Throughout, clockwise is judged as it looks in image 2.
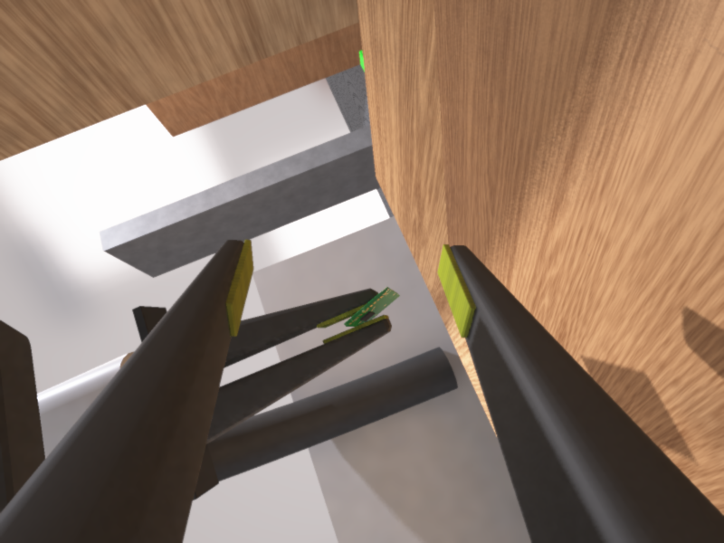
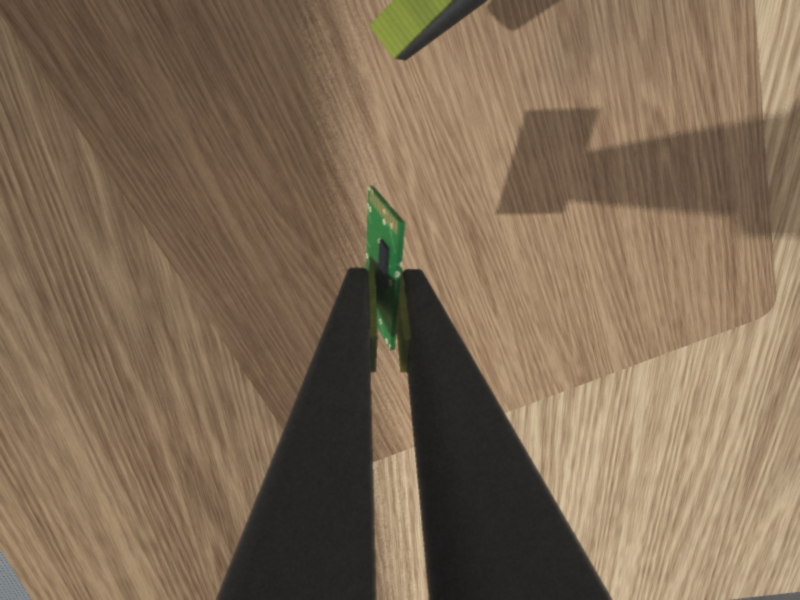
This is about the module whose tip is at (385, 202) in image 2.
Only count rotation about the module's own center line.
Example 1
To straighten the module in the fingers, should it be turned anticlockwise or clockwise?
clockwise

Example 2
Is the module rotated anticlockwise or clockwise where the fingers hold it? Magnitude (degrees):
anticlockwise, 17°

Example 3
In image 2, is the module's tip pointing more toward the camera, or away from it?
toward
